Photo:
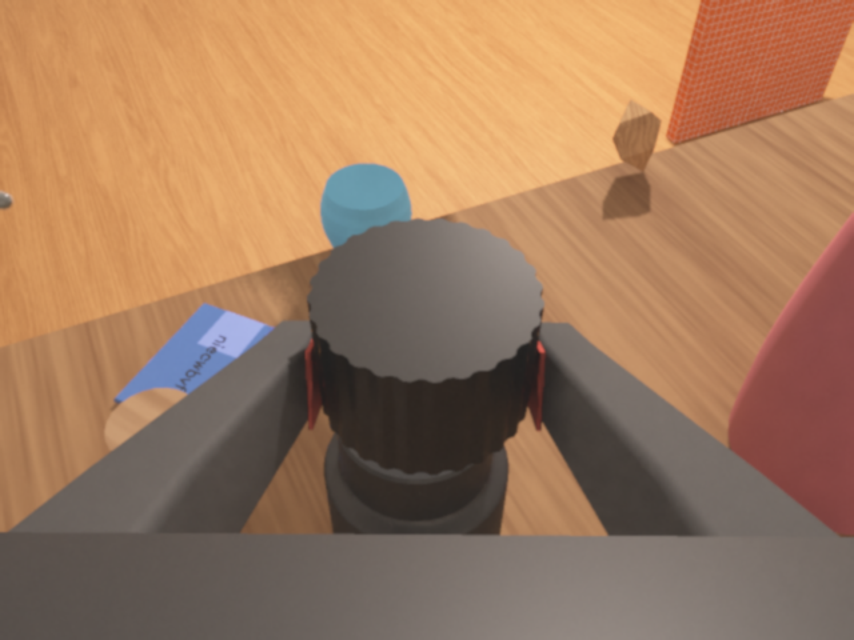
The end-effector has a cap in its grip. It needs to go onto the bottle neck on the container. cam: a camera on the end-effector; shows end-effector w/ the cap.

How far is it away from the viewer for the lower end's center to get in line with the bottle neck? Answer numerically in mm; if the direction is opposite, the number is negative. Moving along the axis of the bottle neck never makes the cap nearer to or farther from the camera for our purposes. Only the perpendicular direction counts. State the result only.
+9
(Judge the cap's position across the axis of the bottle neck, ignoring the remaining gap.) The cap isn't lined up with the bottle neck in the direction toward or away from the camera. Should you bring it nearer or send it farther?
Farther
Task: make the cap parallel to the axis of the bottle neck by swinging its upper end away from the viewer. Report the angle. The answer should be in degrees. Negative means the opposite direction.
0
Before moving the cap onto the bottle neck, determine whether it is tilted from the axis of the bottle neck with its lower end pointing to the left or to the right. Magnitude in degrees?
0 deg
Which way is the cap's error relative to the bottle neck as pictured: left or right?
Right
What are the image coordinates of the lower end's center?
(425,386)
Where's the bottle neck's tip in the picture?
(416,412)
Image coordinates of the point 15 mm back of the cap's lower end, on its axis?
(425,340)
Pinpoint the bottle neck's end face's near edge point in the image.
(415,479)
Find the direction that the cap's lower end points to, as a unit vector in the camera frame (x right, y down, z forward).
[-0.01, 0.70, 0.71]
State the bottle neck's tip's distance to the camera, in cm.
19.4 cm
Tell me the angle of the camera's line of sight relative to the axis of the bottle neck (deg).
38
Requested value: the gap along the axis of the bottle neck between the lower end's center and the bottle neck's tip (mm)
20
